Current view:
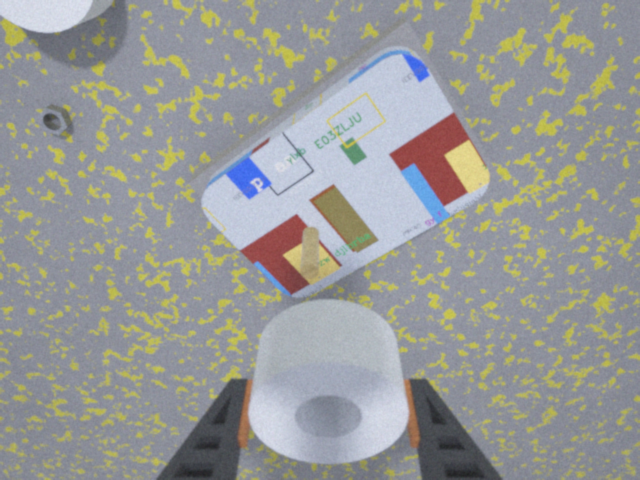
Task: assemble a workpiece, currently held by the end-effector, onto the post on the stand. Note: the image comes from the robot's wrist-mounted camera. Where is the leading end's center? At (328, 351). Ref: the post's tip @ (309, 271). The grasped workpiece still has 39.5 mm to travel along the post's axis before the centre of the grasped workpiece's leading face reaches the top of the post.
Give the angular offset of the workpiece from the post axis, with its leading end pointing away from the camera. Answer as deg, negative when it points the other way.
0

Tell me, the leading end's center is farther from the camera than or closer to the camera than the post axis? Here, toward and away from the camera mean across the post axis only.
closer

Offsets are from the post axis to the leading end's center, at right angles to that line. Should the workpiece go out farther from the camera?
Yes

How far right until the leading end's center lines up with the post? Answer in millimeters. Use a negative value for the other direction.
-6.3

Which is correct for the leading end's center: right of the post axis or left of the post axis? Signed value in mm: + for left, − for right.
-6.3
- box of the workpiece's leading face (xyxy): [259, 298, 396, 396]
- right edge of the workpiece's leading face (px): (396, 353)
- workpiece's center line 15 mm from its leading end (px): (328, 395)
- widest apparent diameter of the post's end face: 18 px
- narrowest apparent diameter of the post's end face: 15 px
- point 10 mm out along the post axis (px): (308, 289)
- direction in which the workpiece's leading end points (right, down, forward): [0.01, -0.55, 0.84]
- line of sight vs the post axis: 37°
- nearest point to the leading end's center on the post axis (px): (305, 356)
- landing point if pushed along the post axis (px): (327, 267)
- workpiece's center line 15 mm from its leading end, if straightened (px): (328, 395)
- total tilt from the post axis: 0°
